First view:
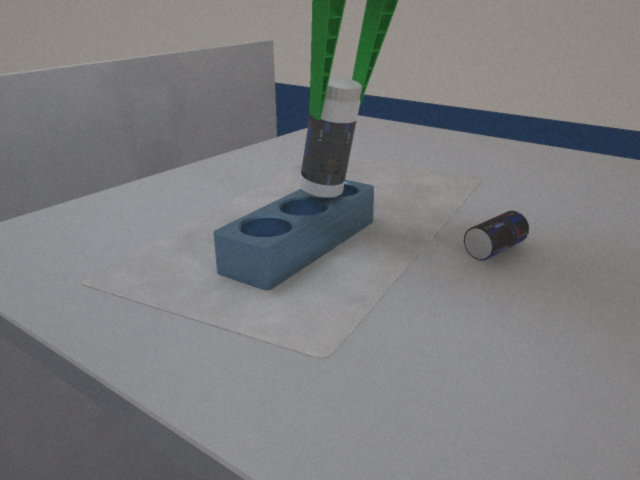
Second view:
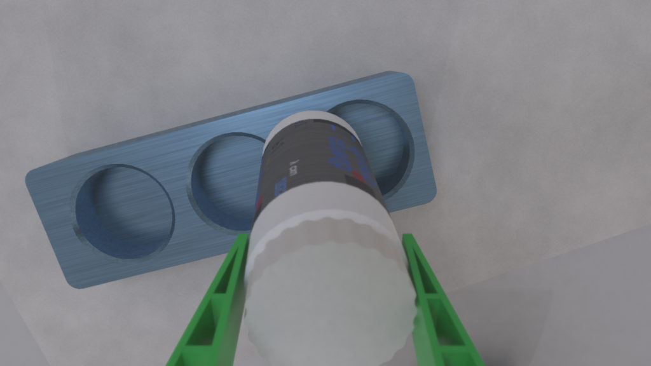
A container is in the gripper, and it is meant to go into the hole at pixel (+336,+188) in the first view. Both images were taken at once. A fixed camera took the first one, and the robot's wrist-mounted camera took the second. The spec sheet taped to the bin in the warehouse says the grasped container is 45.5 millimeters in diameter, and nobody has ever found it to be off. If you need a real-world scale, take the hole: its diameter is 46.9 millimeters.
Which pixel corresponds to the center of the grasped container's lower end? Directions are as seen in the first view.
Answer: [320, 188]

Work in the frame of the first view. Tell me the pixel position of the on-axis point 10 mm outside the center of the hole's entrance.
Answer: [336, 179]

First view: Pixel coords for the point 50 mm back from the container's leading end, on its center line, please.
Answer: [328, 143]

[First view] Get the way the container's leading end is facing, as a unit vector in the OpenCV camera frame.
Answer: [-0.16, 0.86, 0.49]

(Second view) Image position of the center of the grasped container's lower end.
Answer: [312, 157]

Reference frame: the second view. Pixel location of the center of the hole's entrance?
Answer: [360, 154]

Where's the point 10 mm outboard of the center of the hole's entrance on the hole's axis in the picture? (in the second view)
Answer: [361, 158]

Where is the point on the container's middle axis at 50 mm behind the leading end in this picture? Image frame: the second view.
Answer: [318, 206]

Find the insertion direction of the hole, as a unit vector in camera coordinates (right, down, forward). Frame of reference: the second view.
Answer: [0.00, -0.24, 0.97]

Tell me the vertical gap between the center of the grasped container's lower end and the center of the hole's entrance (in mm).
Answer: 5 mm

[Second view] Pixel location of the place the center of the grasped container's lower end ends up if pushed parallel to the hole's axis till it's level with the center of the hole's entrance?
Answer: [313, 155]

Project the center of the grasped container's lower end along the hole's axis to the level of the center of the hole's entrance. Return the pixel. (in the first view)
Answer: [320, 193]

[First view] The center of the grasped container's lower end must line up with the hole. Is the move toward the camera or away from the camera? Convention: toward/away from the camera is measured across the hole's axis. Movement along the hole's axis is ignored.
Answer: away

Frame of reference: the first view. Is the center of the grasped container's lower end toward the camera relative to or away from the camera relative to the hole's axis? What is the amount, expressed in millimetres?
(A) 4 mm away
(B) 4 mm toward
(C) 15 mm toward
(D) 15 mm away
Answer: C

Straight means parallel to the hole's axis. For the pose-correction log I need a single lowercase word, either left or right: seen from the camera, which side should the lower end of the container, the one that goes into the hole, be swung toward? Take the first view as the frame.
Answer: right

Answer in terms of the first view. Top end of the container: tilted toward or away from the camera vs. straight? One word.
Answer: toward

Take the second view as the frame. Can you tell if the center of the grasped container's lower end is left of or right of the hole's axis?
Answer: left

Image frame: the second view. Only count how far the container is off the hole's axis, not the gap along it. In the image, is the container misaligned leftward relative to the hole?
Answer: Yes
